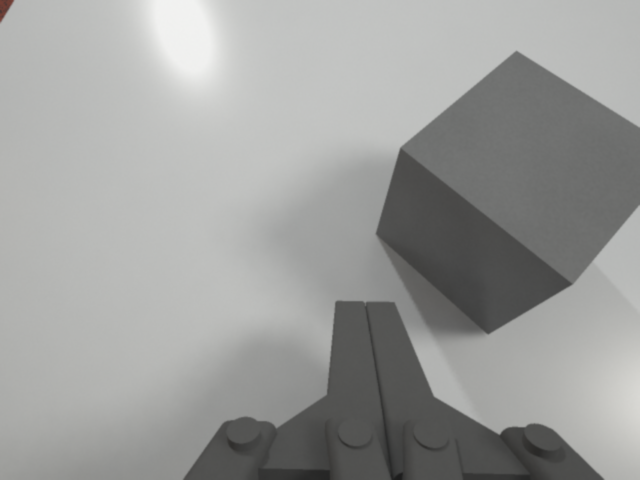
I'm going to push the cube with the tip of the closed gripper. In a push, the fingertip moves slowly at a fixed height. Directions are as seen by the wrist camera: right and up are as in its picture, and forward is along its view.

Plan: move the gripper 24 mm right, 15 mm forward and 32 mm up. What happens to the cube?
It slides, and turns clockwise by about 25° (seen from above).

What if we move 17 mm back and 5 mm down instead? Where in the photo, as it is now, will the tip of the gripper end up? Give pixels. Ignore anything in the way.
[371, 385]

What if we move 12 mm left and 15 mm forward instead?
[314, 327]

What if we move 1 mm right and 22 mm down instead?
[365, 435]

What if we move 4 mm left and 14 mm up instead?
[347, 282]
